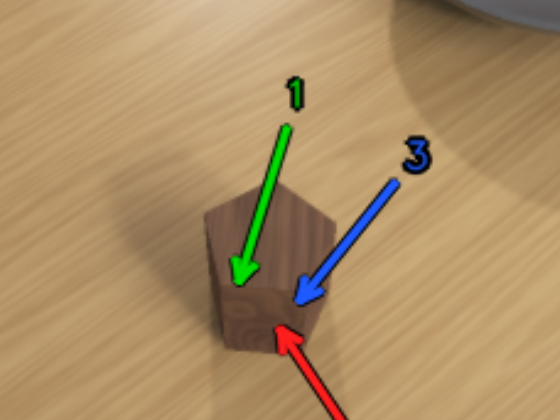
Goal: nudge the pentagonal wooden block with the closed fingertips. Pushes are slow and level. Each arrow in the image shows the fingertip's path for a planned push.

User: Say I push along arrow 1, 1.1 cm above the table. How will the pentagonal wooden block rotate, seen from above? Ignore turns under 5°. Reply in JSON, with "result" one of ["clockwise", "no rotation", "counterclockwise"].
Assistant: {"result": "counterclockwise"}
